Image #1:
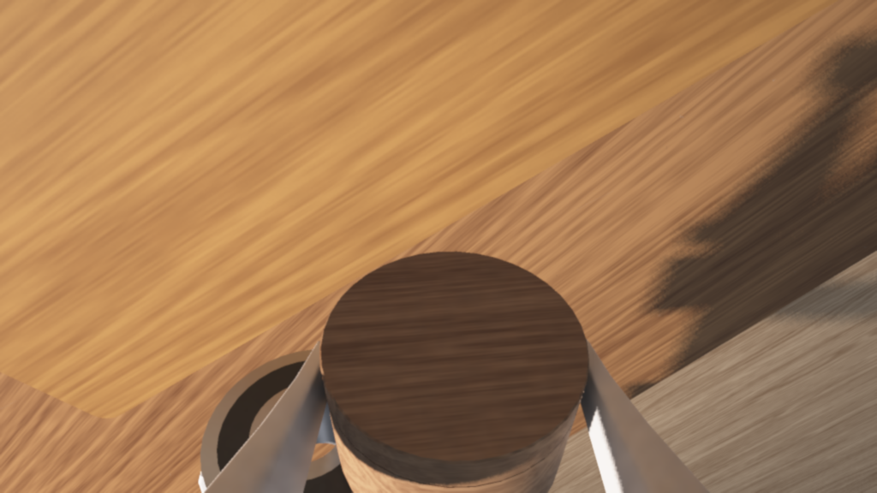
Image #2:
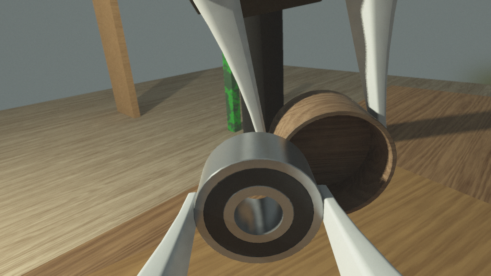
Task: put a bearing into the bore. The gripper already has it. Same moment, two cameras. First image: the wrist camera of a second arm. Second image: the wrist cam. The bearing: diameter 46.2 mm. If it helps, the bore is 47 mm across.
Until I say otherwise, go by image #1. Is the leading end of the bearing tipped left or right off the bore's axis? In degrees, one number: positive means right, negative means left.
0

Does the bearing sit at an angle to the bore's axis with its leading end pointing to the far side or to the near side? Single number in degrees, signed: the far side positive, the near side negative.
0

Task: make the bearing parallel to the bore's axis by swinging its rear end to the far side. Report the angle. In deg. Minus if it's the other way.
0

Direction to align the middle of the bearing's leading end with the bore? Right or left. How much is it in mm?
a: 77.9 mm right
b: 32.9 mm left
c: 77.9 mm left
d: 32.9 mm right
d

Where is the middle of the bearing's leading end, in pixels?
(305, 427)

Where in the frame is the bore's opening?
(449, 425)

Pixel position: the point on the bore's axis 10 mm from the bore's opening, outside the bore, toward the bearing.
(448, 447)

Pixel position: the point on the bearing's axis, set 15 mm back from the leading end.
(314, 460)

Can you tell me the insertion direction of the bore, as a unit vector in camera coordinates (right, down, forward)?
[0.01, -0.77, -0.64]

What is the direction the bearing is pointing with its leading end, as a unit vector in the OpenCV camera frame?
[0.01, -0.77, -0.64]

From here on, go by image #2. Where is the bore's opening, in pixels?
(334, 168)

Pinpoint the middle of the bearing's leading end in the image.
(256, 181)

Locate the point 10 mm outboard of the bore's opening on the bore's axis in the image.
(342, 181)

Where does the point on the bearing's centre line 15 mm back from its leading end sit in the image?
(257, 203)

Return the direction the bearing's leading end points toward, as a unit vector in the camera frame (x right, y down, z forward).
[0.00, -0.40, 0.92]

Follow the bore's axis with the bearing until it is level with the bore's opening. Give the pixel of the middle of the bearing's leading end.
(256, 180)

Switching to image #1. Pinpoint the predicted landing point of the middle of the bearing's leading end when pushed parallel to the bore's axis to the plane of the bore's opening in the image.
(305, 425)
